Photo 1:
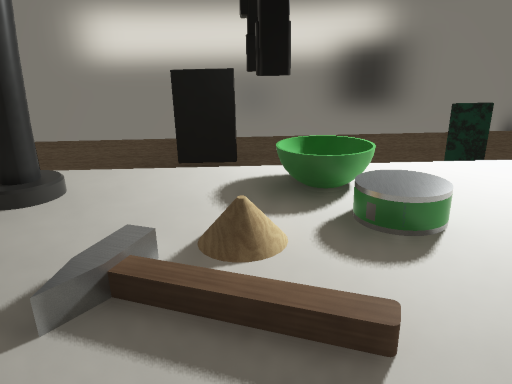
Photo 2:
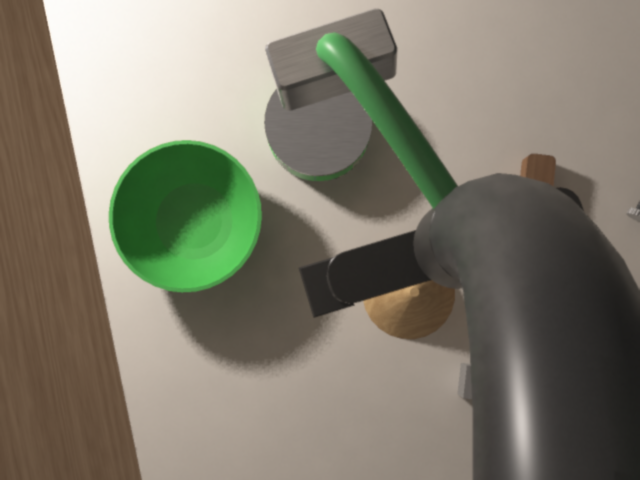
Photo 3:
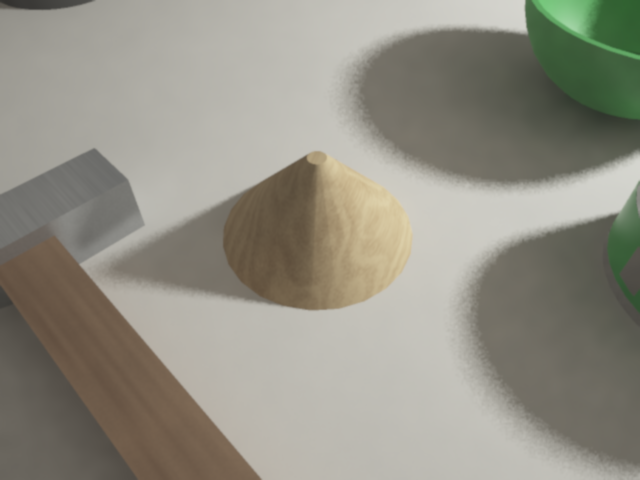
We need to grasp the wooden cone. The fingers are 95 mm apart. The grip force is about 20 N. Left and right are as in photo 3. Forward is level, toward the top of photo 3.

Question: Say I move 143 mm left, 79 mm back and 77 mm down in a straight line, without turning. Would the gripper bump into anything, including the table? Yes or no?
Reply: No
